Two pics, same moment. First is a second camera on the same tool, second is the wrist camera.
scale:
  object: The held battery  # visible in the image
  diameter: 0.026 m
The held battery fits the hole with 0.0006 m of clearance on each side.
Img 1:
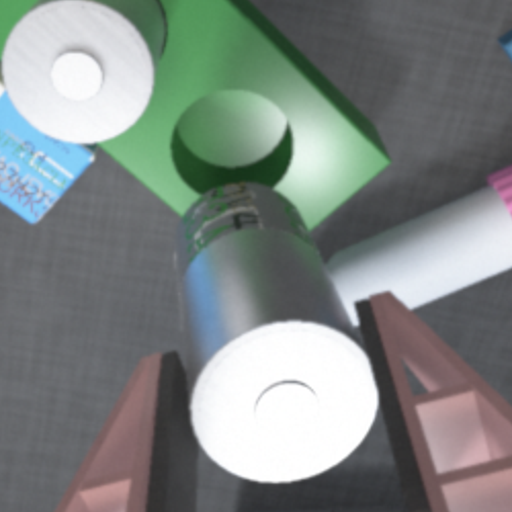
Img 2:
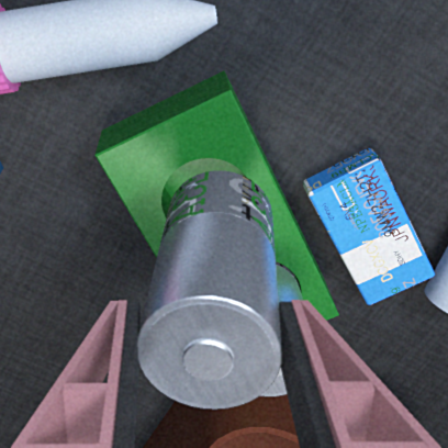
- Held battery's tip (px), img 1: [240, 244]
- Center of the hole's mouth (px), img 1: [232, 148]
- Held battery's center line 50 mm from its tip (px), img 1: [285, 405]
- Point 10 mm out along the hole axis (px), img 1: [232, 167]
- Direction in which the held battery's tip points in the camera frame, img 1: [-0.11, -0.33, 0.94]
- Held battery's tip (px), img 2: [220, 216]
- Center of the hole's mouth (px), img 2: [207, 200]
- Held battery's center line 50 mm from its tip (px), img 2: [208, 356]
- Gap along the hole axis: 0.0265 m
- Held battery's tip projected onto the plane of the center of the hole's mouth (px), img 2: [213, 173]
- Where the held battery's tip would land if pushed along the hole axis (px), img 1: [238, 184]
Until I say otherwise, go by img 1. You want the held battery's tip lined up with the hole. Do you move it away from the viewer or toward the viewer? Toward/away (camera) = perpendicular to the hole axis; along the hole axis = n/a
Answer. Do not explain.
Toward
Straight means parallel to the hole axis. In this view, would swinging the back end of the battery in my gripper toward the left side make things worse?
No
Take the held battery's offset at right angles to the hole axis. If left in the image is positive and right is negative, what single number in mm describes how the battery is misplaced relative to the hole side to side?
-1.0 mm
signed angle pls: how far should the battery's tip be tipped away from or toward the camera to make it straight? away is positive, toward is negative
-3.9°
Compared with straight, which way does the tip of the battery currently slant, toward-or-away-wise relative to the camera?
Away from the camera
